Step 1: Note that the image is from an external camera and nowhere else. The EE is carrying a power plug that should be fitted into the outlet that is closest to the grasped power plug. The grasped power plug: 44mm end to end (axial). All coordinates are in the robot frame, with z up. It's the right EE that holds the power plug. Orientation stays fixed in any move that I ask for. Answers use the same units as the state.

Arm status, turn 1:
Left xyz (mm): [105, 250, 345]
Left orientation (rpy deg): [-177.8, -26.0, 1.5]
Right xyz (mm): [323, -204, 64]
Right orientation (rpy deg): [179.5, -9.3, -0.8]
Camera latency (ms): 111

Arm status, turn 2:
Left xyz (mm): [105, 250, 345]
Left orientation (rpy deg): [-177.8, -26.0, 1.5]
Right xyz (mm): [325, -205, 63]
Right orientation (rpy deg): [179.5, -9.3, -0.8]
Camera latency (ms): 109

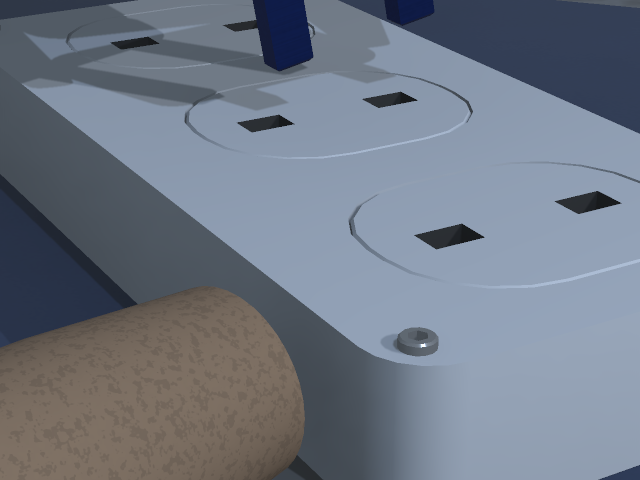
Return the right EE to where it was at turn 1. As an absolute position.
[323, -204, 64]
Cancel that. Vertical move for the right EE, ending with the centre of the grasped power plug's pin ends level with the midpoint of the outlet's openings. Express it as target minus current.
[0, 0, -10]
